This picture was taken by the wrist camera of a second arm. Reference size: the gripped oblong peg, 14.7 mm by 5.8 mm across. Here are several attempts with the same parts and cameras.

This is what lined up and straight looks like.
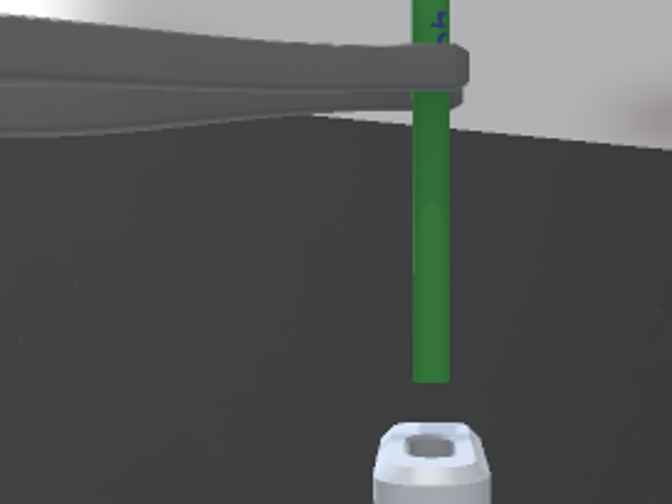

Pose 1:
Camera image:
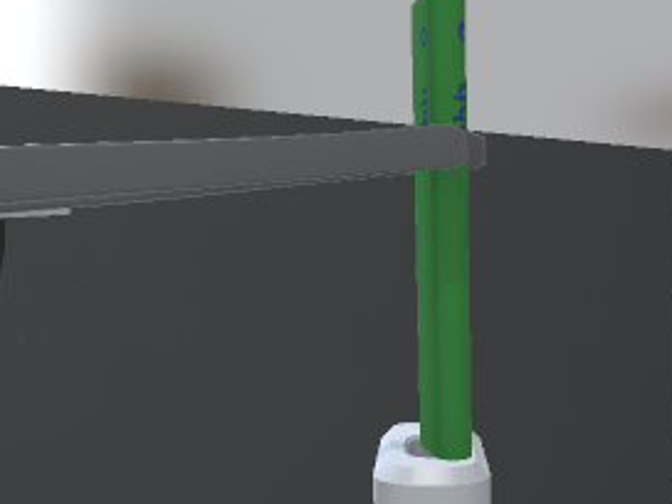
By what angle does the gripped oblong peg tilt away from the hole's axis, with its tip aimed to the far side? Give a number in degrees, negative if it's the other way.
0
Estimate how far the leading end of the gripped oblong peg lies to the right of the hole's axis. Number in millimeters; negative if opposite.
2.2
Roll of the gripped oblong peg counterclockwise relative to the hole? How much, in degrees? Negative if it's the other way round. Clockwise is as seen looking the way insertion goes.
15
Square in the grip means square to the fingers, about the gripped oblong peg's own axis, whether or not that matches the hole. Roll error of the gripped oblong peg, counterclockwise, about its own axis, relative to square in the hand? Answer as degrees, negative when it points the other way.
28
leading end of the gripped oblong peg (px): [445, 449]
